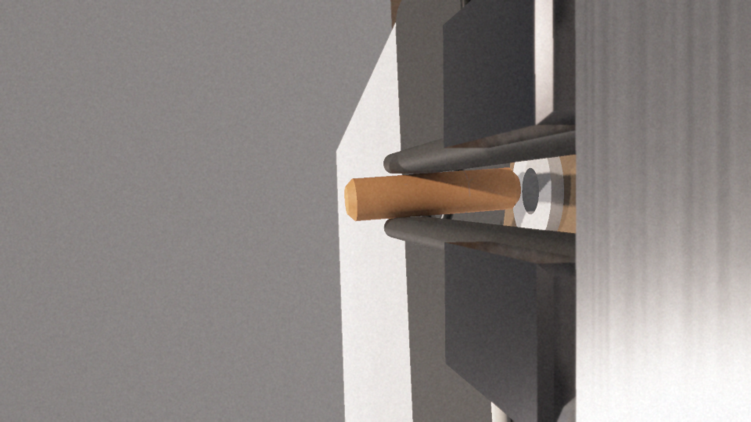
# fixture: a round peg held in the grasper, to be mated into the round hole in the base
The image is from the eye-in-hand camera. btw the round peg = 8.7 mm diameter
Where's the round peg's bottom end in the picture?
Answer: (515, 187)

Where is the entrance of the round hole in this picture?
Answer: (530, 191)

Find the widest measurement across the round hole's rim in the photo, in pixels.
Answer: 47 px

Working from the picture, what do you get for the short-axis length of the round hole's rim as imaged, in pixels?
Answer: 17 px

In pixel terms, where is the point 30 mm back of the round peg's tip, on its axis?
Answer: (375, 198)

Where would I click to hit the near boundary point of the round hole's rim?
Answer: (539, 191)

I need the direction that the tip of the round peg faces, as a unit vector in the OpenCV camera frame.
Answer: [0.98, -0.08, 0.17]

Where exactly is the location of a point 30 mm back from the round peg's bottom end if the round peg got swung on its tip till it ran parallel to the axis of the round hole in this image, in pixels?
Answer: (374, 188)

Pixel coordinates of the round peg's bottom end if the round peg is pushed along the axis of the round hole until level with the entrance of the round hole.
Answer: (524, 187)

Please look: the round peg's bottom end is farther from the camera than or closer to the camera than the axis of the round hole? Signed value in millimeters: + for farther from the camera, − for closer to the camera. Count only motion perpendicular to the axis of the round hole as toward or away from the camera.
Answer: 3

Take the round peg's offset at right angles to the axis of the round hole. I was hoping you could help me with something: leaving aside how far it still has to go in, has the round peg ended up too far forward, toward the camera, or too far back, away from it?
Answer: back
